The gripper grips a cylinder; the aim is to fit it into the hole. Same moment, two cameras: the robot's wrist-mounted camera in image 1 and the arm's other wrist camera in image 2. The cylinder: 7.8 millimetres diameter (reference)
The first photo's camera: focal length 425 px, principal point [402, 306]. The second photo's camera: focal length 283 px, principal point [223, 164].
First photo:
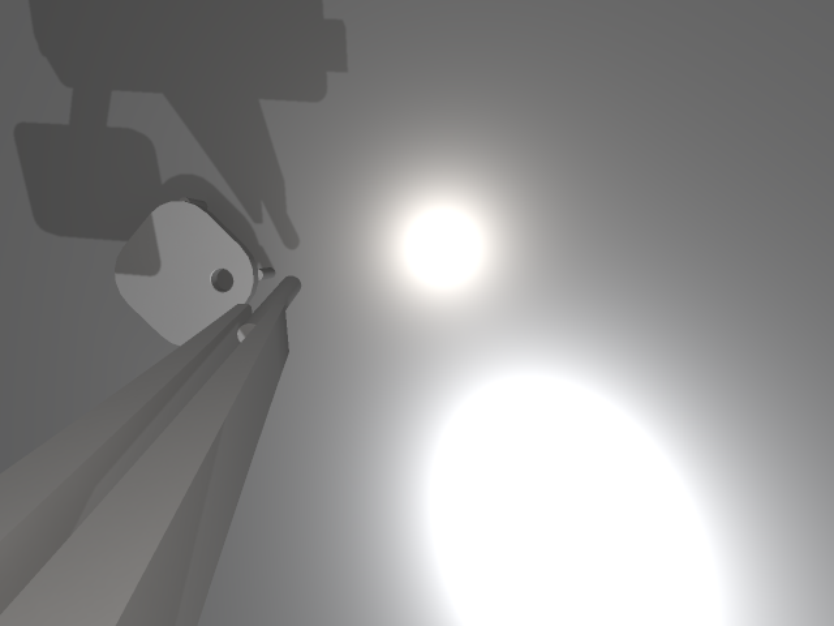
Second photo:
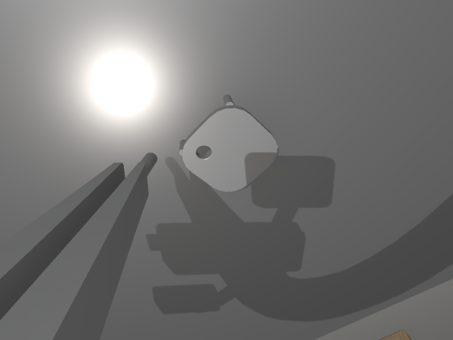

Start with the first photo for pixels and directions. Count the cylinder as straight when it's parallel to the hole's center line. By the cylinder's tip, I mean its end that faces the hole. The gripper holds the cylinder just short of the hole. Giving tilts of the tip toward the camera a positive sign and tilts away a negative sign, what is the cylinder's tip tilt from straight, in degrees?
-3°
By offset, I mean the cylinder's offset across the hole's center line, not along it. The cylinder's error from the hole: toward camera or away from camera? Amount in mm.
Toward camera, 31.7 mm.
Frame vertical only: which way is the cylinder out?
Toward the bottom
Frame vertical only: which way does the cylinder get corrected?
Toward the top
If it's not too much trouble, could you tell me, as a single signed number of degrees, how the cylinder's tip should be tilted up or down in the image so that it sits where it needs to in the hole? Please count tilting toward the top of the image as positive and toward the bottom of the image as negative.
-13°
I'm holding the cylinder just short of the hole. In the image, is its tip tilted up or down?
Up
